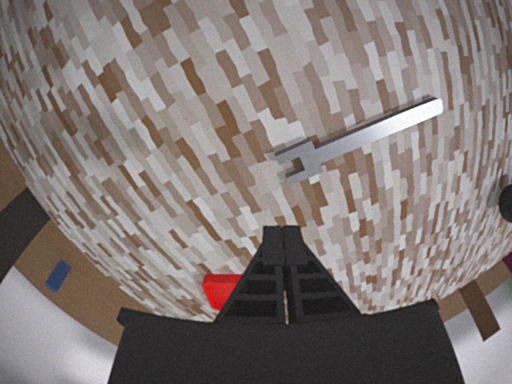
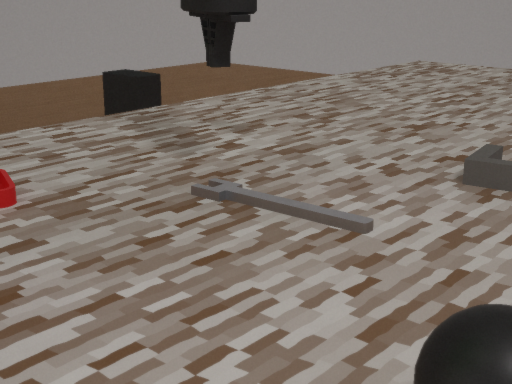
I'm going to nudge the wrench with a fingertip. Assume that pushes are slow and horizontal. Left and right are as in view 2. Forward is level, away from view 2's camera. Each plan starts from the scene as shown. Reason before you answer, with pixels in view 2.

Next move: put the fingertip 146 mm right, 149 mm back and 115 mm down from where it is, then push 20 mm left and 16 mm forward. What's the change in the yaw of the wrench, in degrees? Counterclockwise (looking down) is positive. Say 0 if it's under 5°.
Center of mass: [271, 202]
Path: [390, 231] to [362, 224]
The line of the push goes through the center of mass.
That leaves almost no lever to turn it.
Answer: 0

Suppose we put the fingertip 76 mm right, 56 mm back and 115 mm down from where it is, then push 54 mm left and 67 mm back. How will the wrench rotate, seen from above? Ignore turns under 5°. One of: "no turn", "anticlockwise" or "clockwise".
Center of mass: [271, 202]
Path: [298, 197] to [239, 220]
Looking along the push, its line passes 9 mm left of the center of mass.
Pushing on the left turns it clockwise.
Answer: clockwise

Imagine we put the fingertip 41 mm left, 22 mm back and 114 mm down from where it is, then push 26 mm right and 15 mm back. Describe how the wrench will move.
Center of mass: [271, 202]
Path: [176, 185] to [202, 190]
Looking along the push, its line passes 1 mm right of the center of mass.
That leaves almost no lever to turn it.
Answer: It slides along with almost no turn.

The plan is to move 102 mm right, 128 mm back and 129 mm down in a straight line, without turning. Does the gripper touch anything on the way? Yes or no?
Path of the gripper's tip: [218, 66] to [333, 239]
Height above the table: 119 mm to -10 mm
After 179 mm, a finger hits the wrench at [313, 211].
Answer: Yes

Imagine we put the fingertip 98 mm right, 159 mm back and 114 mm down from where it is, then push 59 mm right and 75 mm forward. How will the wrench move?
Center of mass: [271, 202]
Path: [332, 235] to [390, 206]
Looking along the push, its line passes 90 mm right of the center of mass.
Pushing on the right turns it counterclockwise.
Answer: It slides, and turns counterclockwise by about 30° (seen from above).
